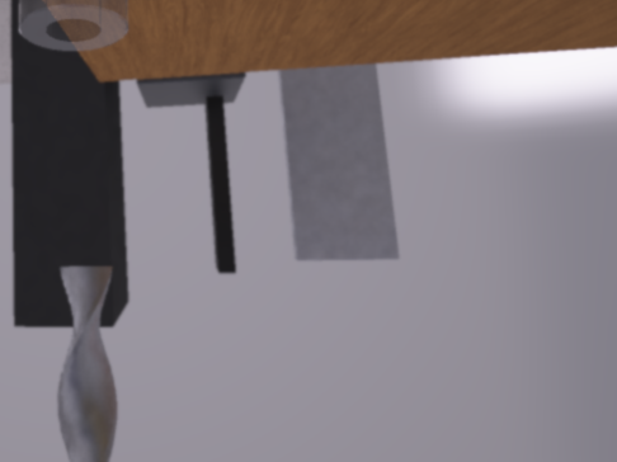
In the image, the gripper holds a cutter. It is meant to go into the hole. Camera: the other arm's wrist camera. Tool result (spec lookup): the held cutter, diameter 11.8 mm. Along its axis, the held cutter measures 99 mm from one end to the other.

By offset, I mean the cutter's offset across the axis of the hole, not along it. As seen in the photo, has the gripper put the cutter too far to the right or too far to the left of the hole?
It has put it too far to the right.
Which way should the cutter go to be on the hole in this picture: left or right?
left
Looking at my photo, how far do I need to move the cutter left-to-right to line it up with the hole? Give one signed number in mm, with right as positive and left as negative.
-2 mm
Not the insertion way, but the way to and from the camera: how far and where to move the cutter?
8 mm closer to the camera
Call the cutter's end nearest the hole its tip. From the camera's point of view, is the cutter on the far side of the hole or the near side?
The far side
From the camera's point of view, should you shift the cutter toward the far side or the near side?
The near side
